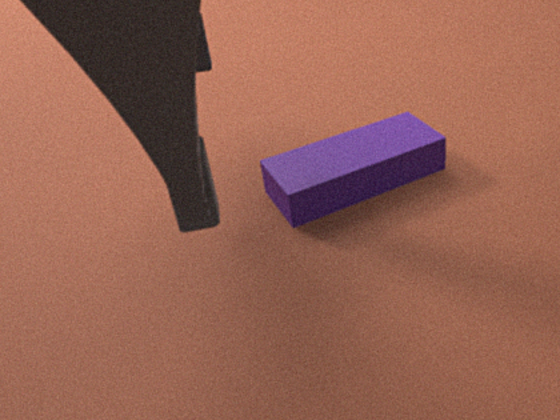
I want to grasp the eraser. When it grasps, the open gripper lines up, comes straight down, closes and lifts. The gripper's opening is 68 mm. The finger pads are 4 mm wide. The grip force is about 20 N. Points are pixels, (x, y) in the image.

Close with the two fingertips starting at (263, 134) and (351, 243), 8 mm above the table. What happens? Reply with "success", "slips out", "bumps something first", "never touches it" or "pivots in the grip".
success
